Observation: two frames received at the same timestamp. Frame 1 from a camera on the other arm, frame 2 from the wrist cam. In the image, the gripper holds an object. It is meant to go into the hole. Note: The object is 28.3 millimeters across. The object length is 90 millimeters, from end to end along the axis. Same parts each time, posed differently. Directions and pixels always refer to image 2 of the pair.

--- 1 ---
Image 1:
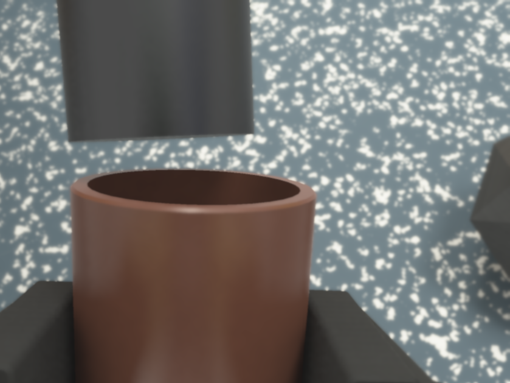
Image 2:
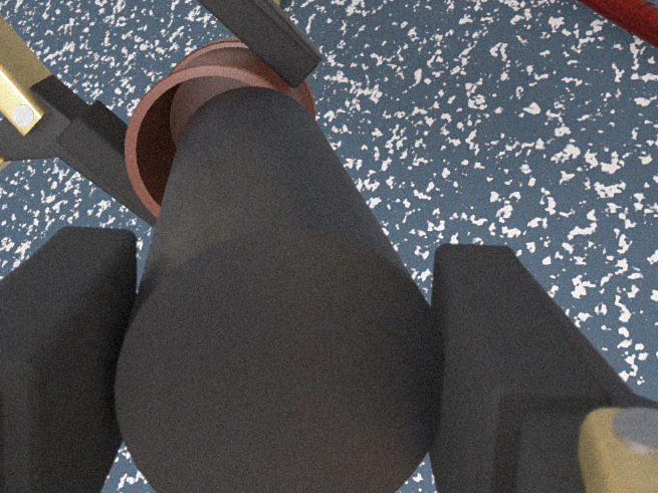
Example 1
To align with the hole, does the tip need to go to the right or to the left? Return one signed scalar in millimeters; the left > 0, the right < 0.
7.9

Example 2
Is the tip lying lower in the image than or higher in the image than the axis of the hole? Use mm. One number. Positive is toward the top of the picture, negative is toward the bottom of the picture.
-0.1

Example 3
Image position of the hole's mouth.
(214, 153)

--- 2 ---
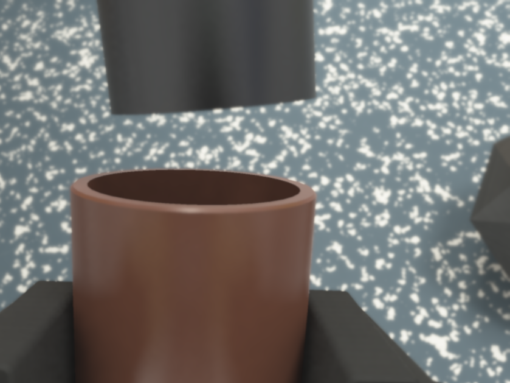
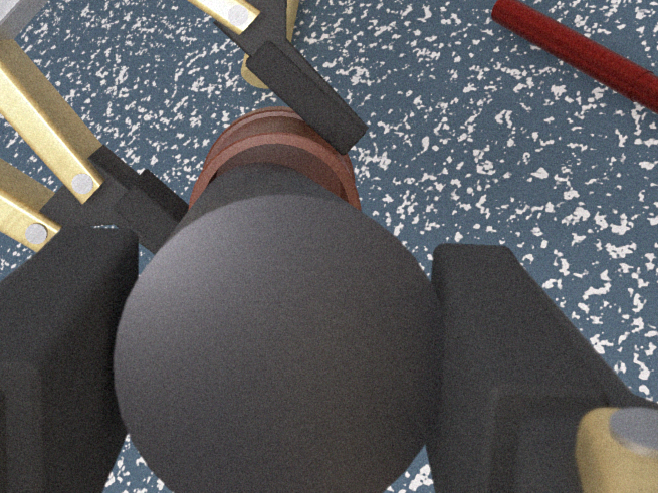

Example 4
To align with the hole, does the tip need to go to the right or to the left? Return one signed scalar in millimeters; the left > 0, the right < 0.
-2.2

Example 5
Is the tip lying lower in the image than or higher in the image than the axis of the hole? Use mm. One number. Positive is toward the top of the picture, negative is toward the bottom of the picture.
-1.2

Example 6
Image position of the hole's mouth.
(275, 218)

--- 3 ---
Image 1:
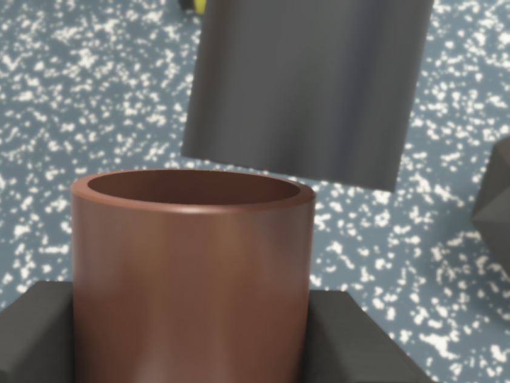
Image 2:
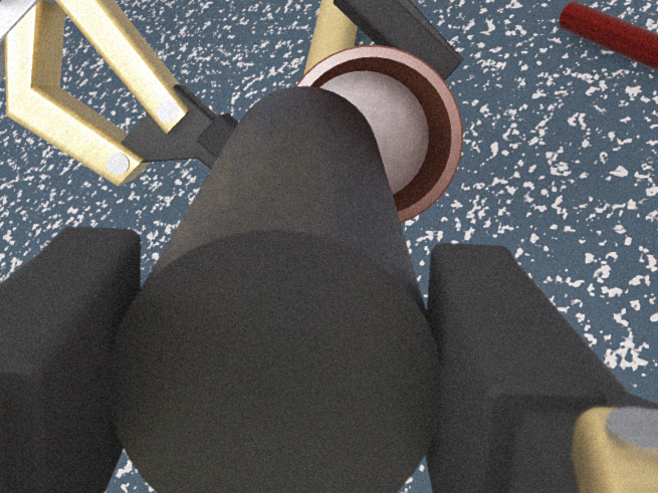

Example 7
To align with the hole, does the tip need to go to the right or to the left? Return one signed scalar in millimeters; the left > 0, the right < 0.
-12.9

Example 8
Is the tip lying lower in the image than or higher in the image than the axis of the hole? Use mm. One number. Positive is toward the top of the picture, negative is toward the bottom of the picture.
-4.5

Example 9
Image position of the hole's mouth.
(371, 136)

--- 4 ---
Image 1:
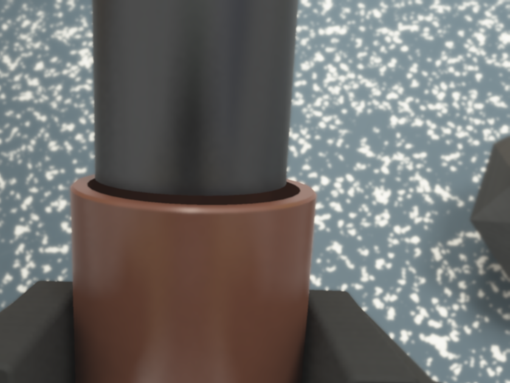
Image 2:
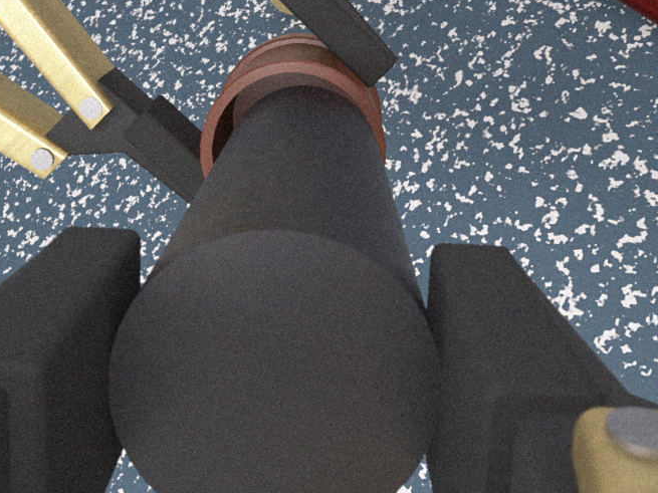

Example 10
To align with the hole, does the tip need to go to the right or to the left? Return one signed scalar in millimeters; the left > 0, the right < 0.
2.1

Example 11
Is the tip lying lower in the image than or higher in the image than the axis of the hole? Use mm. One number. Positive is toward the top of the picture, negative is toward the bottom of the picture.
-1.2

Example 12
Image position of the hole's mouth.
(293, 152)

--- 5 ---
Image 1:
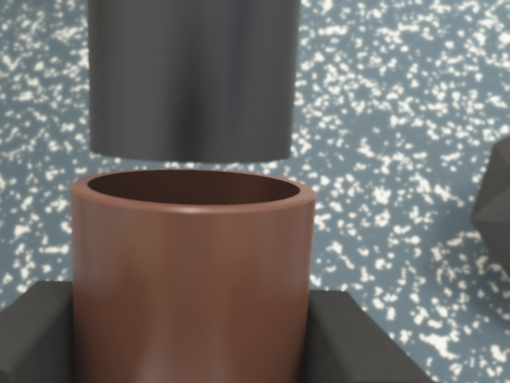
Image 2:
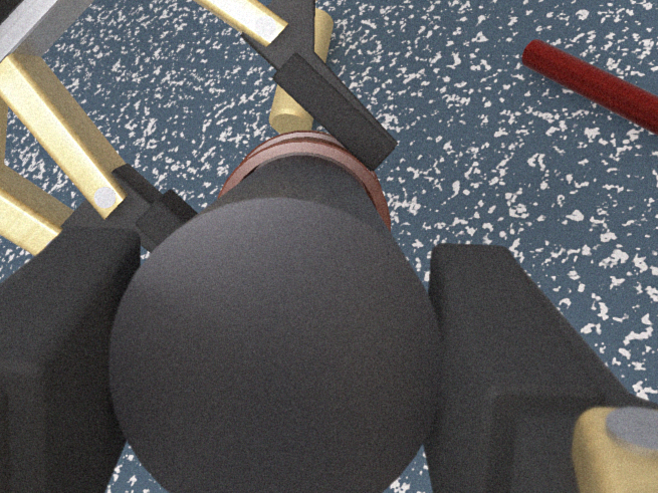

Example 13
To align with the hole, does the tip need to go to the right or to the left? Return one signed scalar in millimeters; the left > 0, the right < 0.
0.1

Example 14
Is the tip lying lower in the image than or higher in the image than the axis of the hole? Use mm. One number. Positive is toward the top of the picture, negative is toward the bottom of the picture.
0.7

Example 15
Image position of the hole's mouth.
(301, 230)

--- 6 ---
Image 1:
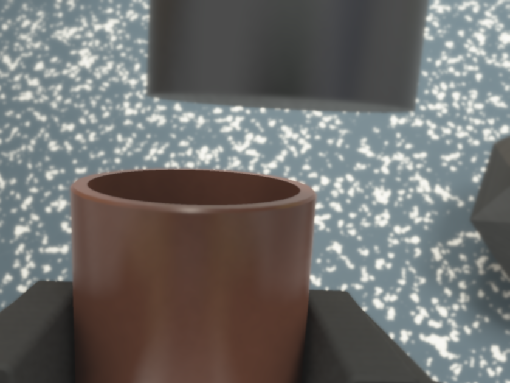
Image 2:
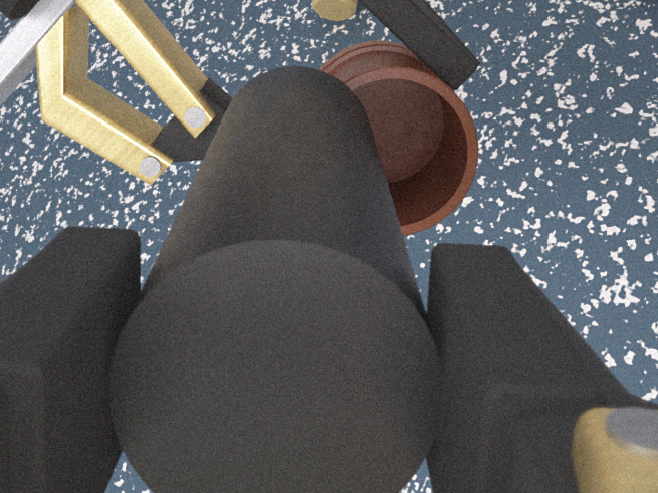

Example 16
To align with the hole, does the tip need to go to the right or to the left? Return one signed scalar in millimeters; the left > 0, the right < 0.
-18.9

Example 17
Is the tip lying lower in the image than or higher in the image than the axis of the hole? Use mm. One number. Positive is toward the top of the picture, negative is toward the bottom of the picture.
5.0

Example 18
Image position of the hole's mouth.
(392, 153)
